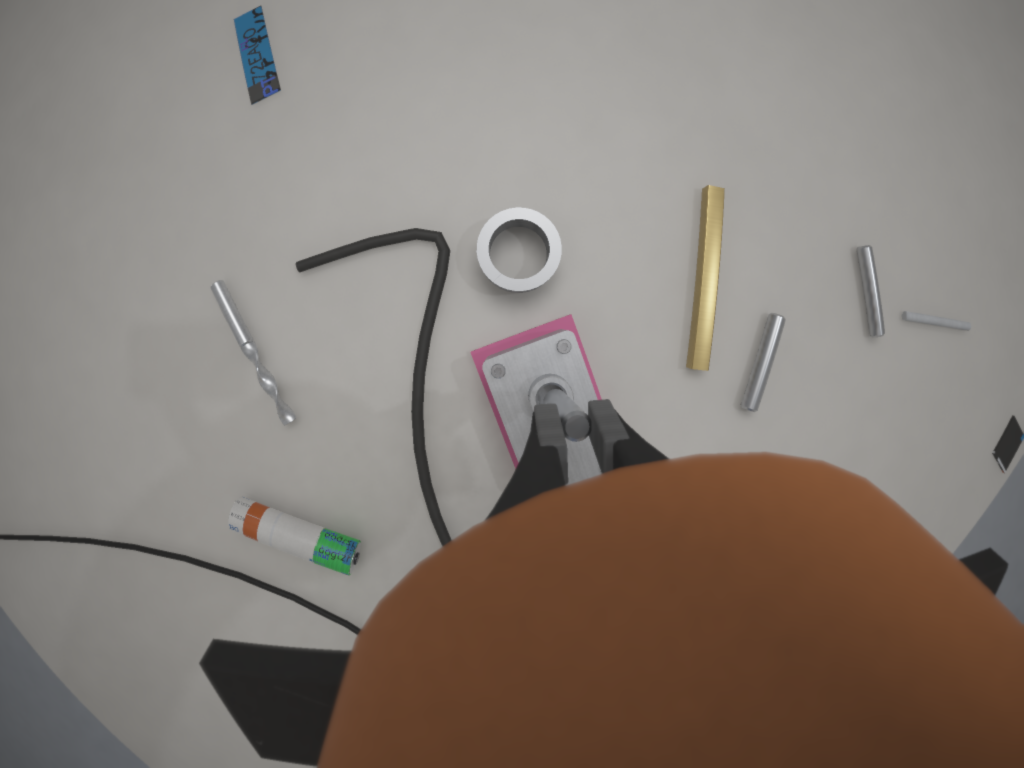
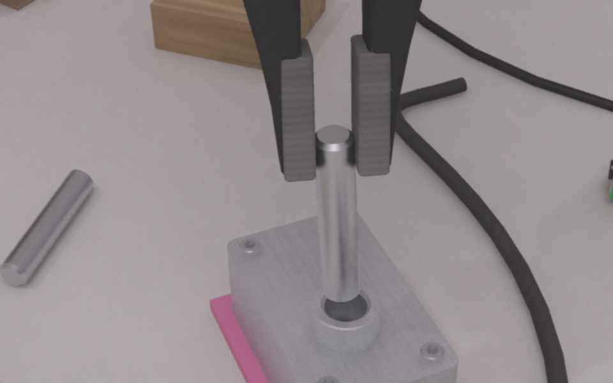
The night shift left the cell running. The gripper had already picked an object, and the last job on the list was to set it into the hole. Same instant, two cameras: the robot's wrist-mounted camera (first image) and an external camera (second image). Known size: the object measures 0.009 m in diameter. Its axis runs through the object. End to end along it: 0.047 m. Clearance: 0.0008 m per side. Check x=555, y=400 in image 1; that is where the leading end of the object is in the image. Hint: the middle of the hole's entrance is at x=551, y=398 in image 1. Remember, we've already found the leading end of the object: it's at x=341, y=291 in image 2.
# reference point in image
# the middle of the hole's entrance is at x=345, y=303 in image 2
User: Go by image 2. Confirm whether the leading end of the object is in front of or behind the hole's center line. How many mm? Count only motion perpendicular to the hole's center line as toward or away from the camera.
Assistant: 0 mm
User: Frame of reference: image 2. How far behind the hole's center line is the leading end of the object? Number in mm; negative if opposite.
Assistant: 0
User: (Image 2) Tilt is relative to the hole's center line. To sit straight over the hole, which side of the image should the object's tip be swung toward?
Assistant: Left
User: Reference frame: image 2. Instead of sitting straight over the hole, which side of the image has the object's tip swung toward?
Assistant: Right
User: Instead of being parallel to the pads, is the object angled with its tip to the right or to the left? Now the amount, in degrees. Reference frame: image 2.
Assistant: Right, 3°
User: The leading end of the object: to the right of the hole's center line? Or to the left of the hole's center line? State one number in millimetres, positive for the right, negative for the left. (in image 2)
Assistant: -1
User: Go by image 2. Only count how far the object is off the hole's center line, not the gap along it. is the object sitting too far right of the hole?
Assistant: no
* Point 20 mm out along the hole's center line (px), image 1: x=556, y=407
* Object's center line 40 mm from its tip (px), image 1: x=573, y=422
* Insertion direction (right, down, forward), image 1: [0.00, -0.13, 0.99]
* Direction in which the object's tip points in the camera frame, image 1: [-0.05, -0.12, 0.99]
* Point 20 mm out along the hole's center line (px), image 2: x=346, y=242
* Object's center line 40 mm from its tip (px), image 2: x=334, y=160
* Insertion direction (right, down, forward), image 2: [0.01, 0.77, 0.64]
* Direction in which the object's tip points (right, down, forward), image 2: [0.06, 0.77, 0.64]
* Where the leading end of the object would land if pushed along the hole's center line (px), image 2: x=341, y=303
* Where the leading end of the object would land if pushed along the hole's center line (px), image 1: x=554, y=399
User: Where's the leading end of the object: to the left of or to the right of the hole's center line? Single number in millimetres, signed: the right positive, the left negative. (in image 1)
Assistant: 1
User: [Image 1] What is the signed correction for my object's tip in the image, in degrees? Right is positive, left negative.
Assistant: 3°
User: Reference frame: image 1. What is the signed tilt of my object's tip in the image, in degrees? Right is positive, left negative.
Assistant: -3°
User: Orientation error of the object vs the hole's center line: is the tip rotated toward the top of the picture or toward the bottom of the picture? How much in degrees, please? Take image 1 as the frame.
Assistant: 0°
